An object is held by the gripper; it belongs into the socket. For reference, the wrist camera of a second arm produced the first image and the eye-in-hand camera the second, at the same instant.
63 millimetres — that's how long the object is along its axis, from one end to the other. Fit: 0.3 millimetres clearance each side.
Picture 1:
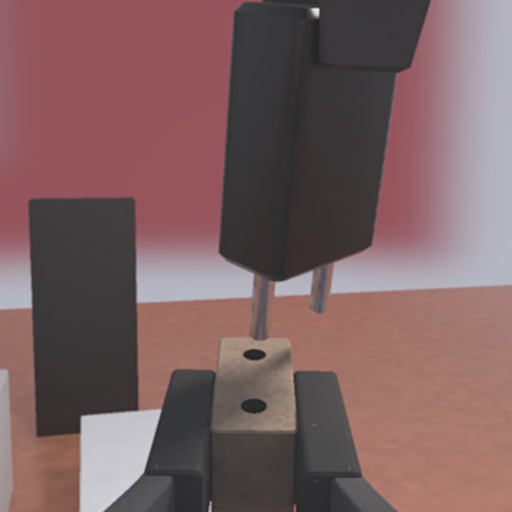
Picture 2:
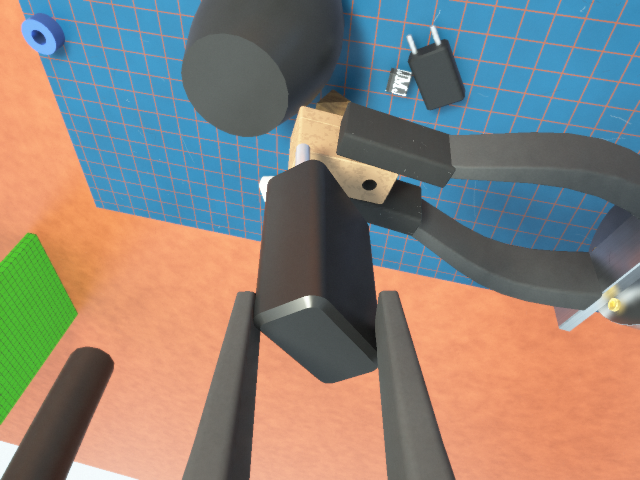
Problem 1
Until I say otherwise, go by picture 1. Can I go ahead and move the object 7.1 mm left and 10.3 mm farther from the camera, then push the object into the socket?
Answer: Not yet. That move goes the wrong way. Tilt the object's back end 4° left, pivoting on its tip. Roll it 43° counterclockwise, as seen from its back end. Shift the object 7.1 mm left and 10.3 mm closer to the camera. Then push it straight in.
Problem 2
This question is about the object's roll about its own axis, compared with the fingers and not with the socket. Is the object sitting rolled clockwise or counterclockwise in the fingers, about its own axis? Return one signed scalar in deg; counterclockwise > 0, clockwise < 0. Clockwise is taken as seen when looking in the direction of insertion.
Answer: 31
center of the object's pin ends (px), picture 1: (290,323)
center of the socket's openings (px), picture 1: (254,378)
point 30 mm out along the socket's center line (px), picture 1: (256,237)
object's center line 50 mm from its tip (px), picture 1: (315,82)
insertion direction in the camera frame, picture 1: [-0.01, 0.94, 0.34]
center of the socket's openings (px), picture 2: (342,178)
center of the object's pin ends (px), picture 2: (319,170)
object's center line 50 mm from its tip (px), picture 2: (320,300)
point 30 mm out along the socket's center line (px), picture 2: (344,248)
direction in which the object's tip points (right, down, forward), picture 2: [-0.01, -0.71, 0.70]
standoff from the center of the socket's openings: 7.3 mm
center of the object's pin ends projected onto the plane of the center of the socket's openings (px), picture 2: (319,155)
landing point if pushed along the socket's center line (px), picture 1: (289,353)
